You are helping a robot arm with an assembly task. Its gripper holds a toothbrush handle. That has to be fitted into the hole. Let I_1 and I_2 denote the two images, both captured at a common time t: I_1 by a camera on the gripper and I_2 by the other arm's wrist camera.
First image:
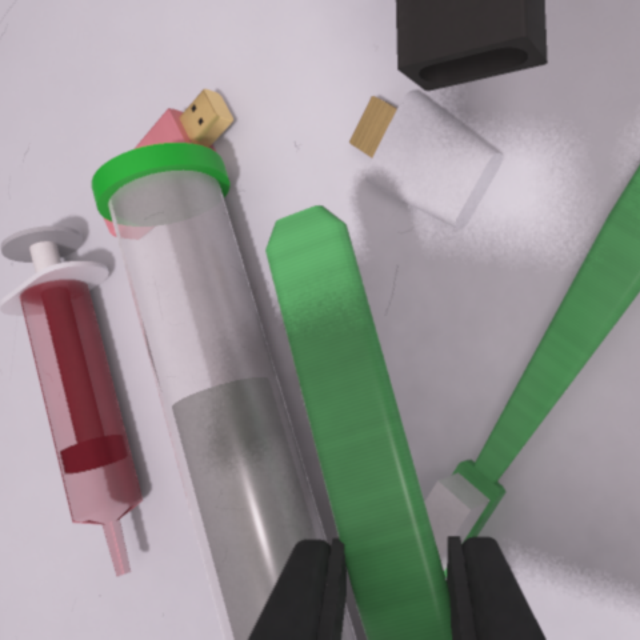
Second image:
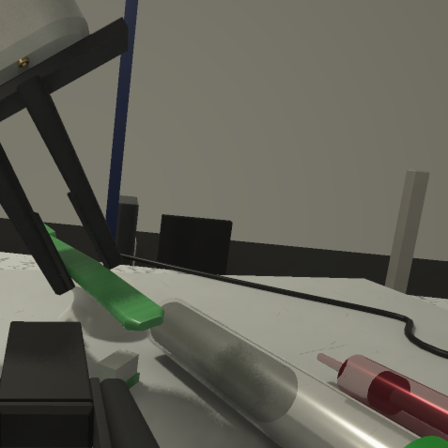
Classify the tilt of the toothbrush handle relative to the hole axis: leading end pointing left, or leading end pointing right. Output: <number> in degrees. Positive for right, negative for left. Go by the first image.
-14.2
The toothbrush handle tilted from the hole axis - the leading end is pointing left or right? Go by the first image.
Left
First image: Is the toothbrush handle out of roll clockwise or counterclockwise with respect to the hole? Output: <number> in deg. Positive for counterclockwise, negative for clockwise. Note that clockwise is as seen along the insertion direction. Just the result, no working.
-13.2
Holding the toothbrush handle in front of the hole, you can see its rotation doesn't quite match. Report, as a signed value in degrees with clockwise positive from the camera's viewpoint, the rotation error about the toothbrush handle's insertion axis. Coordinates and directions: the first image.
+13.2 degrees
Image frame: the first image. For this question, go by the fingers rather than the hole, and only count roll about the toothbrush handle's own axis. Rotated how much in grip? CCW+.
+16.9°
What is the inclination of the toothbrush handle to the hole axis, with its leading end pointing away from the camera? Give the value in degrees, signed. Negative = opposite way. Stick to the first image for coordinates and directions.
6.3
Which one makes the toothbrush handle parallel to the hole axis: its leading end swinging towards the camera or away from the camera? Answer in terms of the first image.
Towards
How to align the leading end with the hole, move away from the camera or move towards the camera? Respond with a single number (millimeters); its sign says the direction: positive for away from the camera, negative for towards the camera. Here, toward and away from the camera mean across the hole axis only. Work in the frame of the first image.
-18
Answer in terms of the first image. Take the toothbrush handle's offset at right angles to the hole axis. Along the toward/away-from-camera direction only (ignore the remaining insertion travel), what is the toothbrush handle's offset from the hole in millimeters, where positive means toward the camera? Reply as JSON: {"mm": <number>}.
{"mm": -18}
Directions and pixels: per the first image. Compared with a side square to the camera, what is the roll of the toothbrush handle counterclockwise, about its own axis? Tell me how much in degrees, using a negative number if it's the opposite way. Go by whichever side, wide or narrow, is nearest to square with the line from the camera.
19.4
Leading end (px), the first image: (299, 214)
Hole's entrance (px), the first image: (472, 66)
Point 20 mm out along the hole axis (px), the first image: (477, 210)
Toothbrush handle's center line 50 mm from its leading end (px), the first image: (384, 529)
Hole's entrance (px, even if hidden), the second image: (45, 338)
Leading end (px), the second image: (150, 323)
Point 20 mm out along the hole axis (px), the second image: (45, 308)
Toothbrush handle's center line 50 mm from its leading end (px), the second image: (92, 276)
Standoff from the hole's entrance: 16 mm
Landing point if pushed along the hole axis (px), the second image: (162, 348)
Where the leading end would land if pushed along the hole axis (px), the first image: (298, 116)
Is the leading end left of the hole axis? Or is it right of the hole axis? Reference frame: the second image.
Right
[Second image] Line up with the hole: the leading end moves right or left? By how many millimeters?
Left, 30 mm
